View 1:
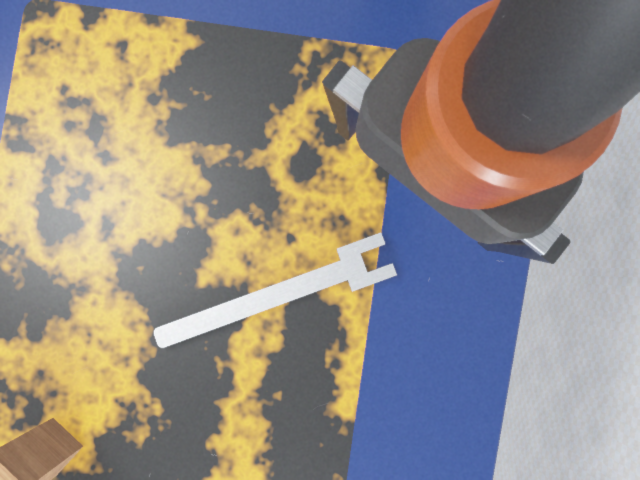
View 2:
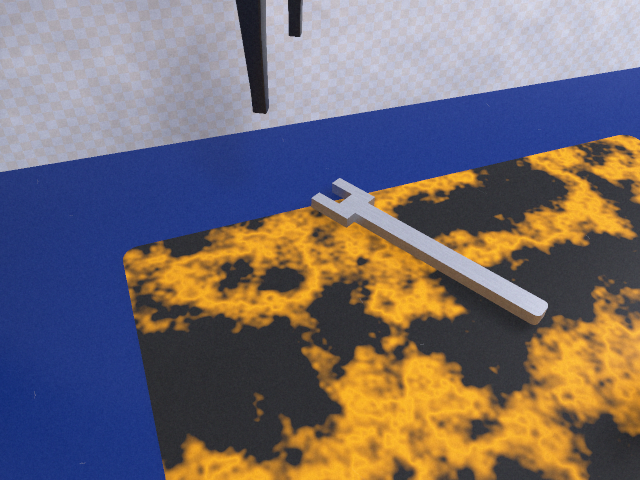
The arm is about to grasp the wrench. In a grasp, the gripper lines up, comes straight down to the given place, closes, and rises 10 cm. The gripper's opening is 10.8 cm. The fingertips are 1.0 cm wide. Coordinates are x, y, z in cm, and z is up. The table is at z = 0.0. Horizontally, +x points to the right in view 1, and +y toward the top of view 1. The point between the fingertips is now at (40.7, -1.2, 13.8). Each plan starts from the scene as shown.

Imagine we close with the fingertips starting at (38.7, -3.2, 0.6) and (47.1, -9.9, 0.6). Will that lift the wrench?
No.

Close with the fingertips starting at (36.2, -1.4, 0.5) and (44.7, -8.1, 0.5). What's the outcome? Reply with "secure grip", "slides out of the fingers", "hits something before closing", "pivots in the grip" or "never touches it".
slides out of the fingers
